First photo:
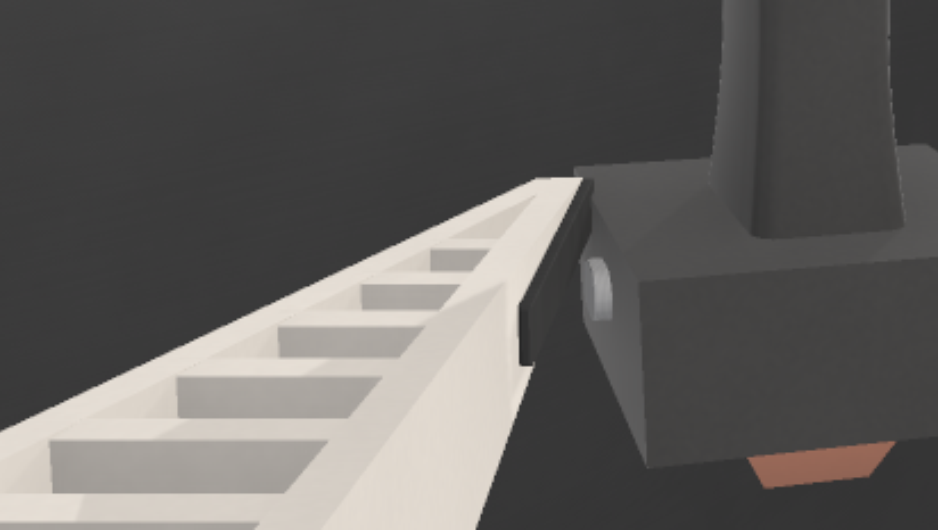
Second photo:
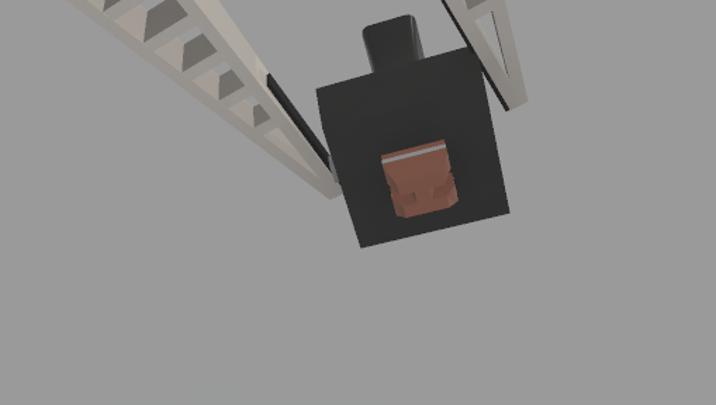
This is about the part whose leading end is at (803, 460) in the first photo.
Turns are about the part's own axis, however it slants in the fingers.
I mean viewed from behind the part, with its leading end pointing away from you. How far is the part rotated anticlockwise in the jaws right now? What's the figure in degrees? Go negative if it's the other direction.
15
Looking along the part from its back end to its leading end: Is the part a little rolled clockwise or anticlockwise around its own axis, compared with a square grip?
anticlockwise
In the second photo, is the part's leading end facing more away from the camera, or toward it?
toward
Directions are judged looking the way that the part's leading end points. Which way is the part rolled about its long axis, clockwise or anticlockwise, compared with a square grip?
anticlockwise
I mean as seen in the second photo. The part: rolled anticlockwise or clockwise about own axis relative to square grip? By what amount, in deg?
15° clockwise
